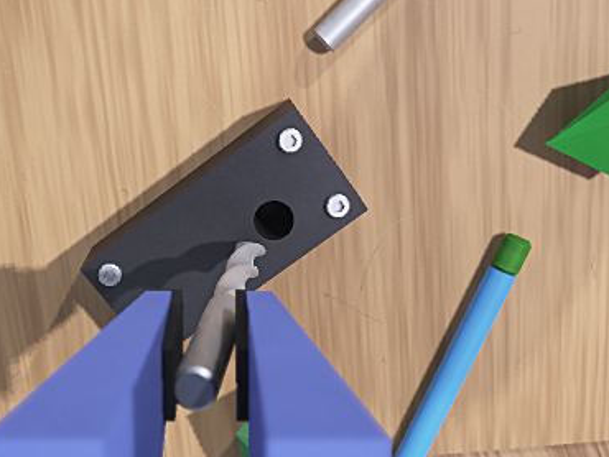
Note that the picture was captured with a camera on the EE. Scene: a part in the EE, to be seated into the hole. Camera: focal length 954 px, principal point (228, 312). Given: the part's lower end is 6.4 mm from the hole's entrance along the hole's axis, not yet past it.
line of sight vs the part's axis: 15°

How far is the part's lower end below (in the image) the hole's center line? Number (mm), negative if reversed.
6

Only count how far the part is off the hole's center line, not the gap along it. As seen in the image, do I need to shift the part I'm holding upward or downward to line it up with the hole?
upward
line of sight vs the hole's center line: 13°
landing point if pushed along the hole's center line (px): (250, 242)
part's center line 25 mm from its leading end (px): (239, 276)

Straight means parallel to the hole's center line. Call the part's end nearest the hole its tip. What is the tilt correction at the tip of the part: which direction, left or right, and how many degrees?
Left, 7°
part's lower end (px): (250, 249)
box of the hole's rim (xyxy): [253, 200, 294, 240]

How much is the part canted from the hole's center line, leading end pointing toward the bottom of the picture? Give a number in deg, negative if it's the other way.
0
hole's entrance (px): (273, 220)
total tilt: 7°
